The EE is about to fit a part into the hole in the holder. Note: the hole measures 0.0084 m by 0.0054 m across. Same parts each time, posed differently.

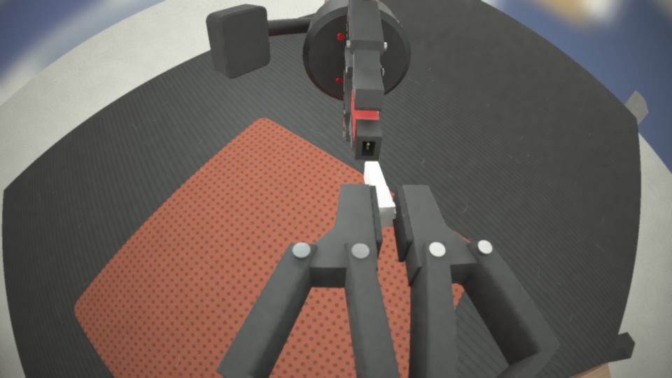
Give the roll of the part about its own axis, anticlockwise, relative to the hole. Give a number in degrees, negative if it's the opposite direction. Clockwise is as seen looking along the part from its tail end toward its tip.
0
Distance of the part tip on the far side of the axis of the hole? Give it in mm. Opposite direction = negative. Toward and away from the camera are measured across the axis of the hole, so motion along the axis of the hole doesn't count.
2
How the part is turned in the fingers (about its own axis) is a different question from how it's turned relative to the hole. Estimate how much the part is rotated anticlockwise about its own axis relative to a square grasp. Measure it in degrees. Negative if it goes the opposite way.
0
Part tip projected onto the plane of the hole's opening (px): [368, 152]
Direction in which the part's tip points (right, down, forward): [-0.08, -0.62, 0.78]

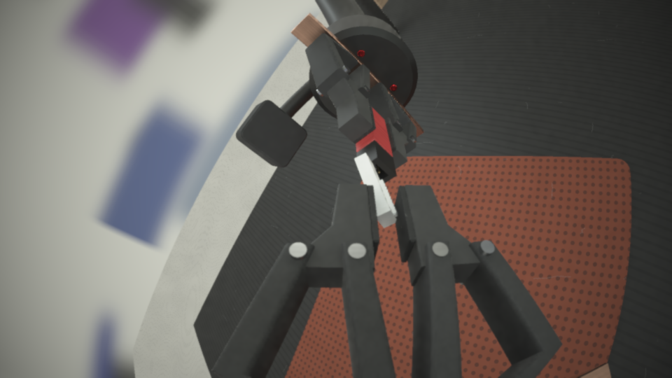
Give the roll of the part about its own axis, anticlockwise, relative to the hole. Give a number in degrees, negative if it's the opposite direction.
-17
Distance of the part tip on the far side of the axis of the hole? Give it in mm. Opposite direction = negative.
-8
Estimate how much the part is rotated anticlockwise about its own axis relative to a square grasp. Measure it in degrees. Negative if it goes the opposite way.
28
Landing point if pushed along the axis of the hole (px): [363, 158]
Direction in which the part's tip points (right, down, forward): [-0.22, -0.76, 0.61]

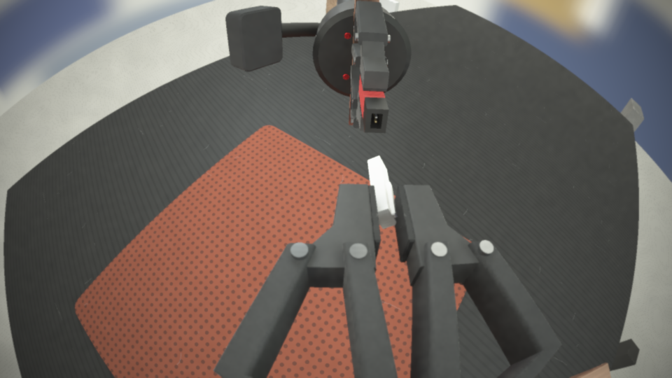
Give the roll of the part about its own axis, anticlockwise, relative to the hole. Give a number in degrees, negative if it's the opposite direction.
29
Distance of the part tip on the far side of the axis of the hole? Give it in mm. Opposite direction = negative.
2
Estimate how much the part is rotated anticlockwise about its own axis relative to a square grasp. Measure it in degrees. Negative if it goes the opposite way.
29
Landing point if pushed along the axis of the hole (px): [370, 125]
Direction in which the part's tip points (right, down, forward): [0.01, -0.71, 0.71]

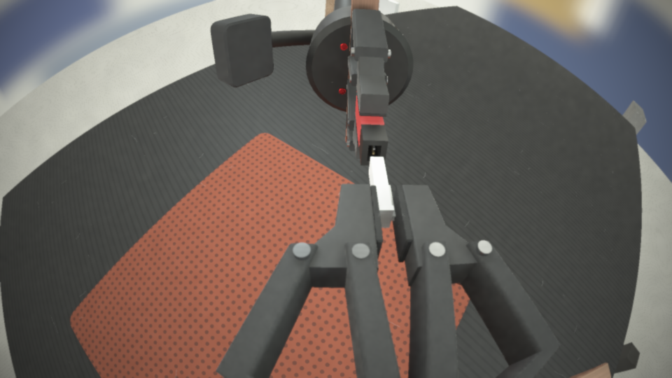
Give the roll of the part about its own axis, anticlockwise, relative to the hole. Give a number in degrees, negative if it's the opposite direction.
0
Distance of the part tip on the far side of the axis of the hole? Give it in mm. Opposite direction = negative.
0
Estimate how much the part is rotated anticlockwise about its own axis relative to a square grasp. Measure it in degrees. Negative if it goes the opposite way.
0
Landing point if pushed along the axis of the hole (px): [374, 153]
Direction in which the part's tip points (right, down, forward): [0.00, -0.71, 0.70]

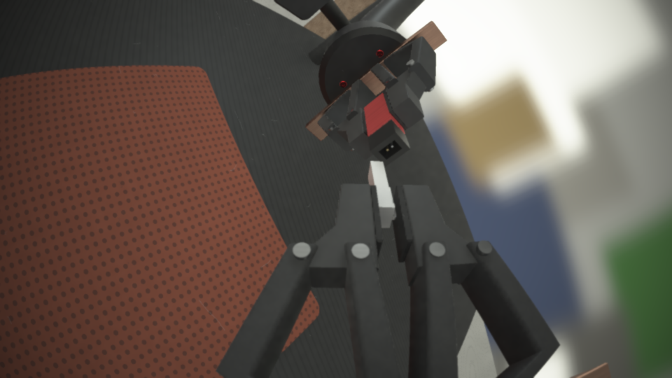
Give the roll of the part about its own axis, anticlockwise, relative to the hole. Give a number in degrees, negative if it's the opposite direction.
43
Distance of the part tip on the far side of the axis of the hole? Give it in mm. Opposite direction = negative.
4
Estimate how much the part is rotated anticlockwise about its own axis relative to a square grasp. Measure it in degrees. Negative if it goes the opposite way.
-2
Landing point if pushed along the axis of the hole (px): [374, 161]
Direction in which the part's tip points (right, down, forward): [0.00, -0.62, 0.78]
